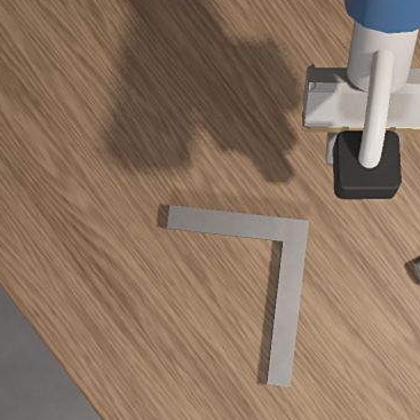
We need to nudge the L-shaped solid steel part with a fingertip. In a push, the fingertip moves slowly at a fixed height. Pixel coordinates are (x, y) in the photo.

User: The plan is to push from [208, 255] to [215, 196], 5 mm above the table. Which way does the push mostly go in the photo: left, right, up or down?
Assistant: up

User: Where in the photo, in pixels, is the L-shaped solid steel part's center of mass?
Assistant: [262, 269]

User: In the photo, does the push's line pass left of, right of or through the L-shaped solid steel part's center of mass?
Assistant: Left of it

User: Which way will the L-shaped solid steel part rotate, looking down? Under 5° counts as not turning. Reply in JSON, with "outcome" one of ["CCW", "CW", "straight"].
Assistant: {"outcome": "CW"}
